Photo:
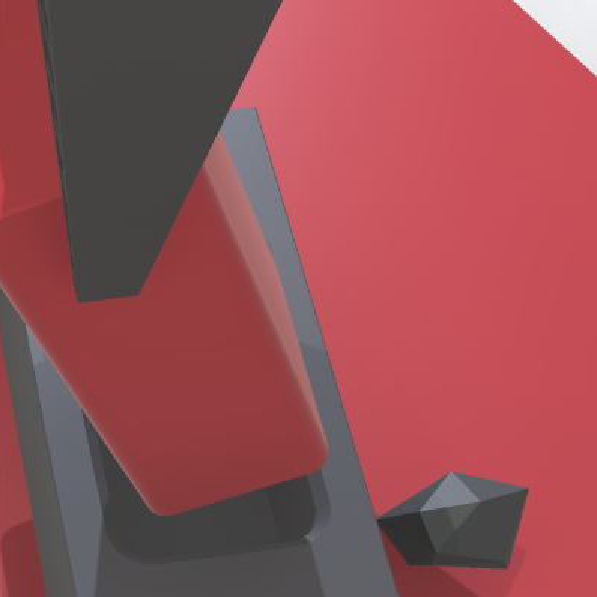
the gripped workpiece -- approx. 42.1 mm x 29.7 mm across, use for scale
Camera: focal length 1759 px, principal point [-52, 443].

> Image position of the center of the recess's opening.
[196, 425]
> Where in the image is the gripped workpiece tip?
[213, 384]
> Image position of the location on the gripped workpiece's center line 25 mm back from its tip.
[172, 305]
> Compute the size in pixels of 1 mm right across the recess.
6.0
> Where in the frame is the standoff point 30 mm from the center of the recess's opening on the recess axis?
[214, 323]
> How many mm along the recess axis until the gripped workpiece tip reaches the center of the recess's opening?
12.1 mm
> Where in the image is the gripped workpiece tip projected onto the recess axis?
[203, 386]
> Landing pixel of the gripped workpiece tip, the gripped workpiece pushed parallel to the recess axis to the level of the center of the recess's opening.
[206, 423]
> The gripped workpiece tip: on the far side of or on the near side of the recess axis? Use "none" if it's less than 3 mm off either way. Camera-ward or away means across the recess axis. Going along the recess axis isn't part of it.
none
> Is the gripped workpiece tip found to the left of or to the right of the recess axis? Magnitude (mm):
Right, 1.5 mm
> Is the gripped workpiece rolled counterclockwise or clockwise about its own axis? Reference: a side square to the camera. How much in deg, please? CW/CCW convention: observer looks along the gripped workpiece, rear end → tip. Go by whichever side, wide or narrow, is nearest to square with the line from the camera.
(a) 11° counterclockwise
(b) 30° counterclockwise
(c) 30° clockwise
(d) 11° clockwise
d
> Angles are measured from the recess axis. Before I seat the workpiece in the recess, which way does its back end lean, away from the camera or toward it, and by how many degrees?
Toward the camera, by 7 degrees.
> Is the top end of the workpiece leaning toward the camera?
Yes
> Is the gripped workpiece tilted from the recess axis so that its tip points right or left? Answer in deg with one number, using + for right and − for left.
19
